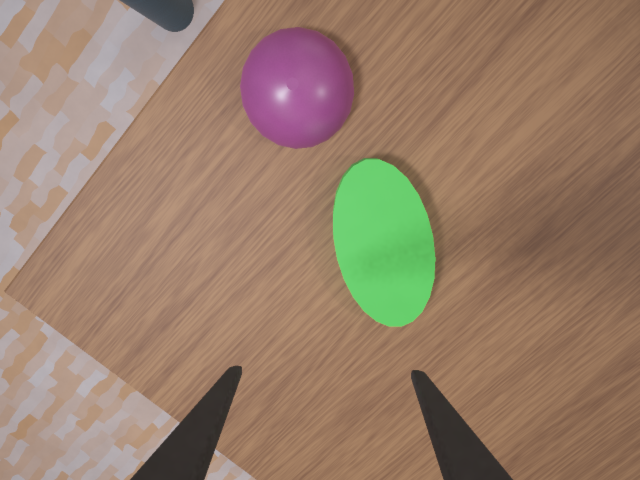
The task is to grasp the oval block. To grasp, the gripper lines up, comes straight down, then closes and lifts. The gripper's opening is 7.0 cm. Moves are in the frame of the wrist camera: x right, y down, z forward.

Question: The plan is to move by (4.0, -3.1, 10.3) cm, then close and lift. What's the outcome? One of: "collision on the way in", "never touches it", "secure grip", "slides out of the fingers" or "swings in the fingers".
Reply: secure grip

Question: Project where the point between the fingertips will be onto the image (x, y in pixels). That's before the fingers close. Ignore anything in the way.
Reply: (383, 275)

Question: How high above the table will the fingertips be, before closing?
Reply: 0.6 cm
